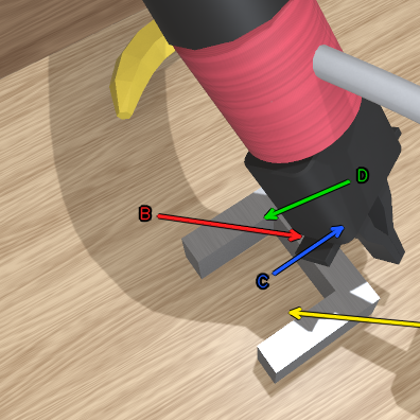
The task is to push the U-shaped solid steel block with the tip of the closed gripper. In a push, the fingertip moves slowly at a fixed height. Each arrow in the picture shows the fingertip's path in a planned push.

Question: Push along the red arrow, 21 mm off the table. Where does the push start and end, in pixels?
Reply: From (159, 216) to (299, 236)

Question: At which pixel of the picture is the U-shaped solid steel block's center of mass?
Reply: (288, 269)

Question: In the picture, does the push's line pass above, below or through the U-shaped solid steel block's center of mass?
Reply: Above it

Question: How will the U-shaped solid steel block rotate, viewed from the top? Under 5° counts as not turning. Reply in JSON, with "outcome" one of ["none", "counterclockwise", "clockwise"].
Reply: {"outcome": "clockwise"}
